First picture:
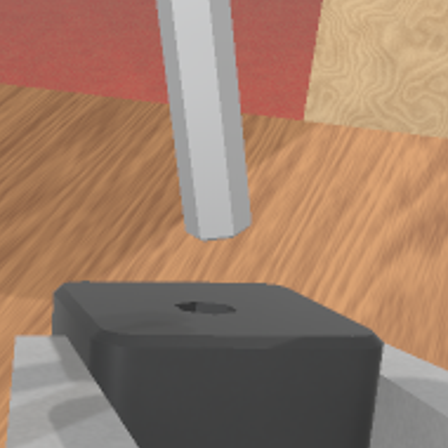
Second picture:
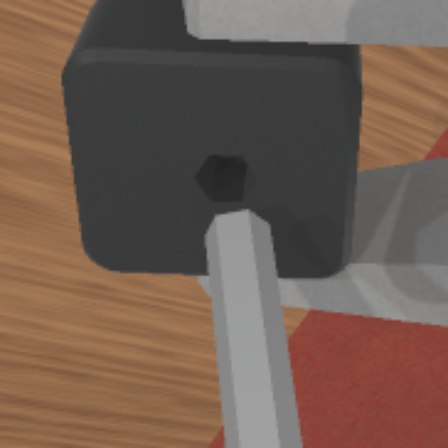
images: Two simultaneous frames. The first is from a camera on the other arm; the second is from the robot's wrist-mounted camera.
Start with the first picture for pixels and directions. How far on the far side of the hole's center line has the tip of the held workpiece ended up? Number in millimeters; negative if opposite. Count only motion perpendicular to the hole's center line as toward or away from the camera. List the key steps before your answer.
The first picture: tip at (218, 231), hole at (205, 307)
The second picture: tip at (236, 227), hole at (225, 179)
Let g be the gap along the axis, d the offset away from the first picture's camera, and s the offset to the right in the first picture
s ≈ 0.7 mm
In the first picture it looks 9.1 mm out along the axis: 0.98 g + 0.19 d = 9.1
In the second picture it looks 2.1 mm across the axis (right is positive): -0.99 d + 0.17 s = 2.1
Solving: g = 9.7 mm, d = -2.0 mm
So: -2.0

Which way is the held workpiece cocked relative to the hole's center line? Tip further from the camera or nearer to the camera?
further

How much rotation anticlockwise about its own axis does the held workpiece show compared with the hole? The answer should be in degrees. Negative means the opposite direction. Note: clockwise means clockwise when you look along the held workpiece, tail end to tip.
10

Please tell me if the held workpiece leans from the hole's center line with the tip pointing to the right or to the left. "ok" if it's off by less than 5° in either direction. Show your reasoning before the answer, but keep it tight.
Tip at (218, 231)
20 mm back along its center line: (199, 61)
If it were straight, that would be at (235, 54)
The difference has a component of 34.3 px to the left
At about 9.3 px/mm, that's 34.3 / 9.3 = 3.7 mm
Its tail end leans asin(3.7 / 20) = 11° that way, so its tip points to the right
So: right
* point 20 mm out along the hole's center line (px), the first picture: (221, 140)
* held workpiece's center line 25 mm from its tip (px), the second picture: (260, 421)
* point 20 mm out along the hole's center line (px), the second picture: (209, 284)
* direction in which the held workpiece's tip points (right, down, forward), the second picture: [-0.16, -0.77, 0.61]
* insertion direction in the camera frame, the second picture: [0.00, -0.60, 0.80]
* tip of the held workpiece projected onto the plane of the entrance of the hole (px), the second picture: (243, 179)
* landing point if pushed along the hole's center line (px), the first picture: (211, 311)
